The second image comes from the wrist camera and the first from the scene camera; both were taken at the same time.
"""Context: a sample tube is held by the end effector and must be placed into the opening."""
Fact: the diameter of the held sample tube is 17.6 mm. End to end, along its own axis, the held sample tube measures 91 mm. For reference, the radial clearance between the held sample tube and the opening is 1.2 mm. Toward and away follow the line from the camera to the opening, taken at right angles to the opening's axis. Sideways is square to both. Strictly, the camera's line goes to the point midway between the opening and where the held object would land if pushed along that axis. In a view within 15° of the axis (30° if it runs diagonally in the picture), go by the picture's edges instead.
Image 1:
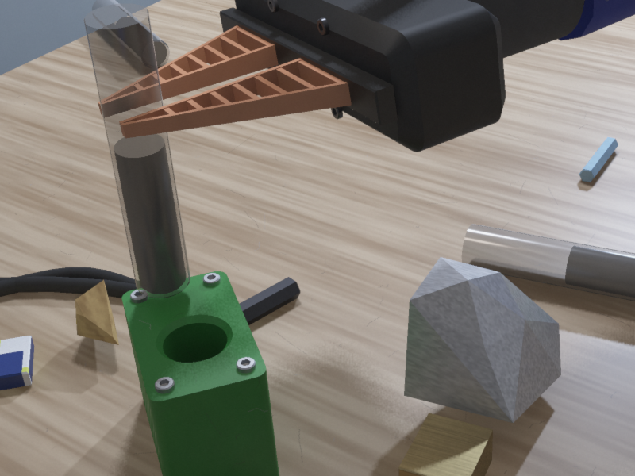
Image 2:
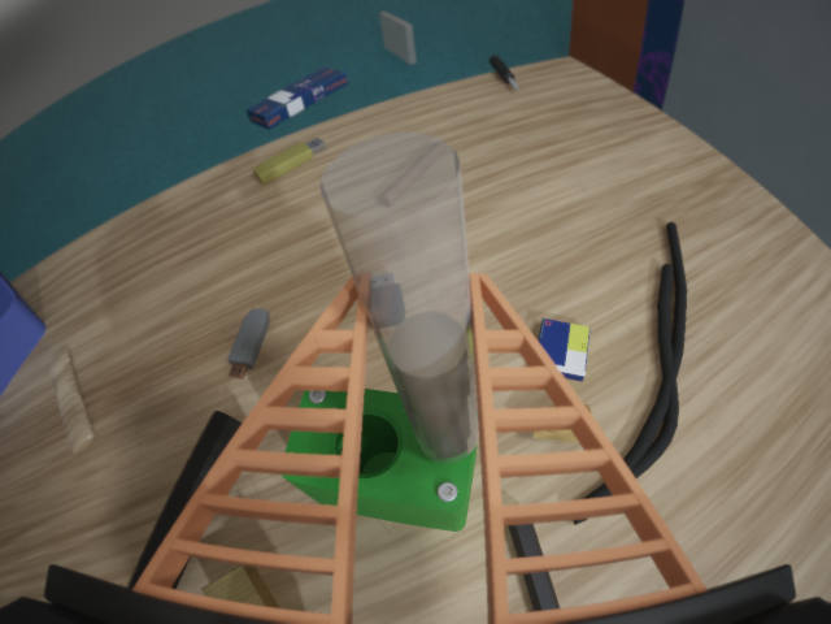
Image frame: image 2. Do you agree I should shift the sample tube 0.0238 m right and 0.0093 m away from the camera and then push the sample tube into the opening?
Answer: No. That move goes the wrong way. Move the sample tube 0.0238 m left and 0.0093 m away from the camera. Then guide it straight in.
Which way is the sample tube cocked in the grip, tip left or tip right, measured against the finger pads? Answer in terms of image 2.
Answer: right
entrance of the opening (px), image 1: [194, 337]
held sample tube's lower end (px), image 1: [163, 283]
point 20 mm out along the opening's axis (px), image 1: [185, 284]
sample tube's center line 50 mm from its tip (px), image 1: [139, 147]
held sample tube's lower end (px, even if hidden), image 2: [447, 435]
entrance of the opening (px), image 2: [365, 442]
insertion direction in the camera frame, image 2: [0.10, 0.58, 0.81]
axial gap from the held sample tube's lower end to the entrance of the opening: 0.0051 m
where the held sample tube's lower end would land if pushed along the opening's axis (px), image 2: [448, 441]
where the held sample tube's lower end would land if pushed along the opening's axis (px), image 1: [166, 296]
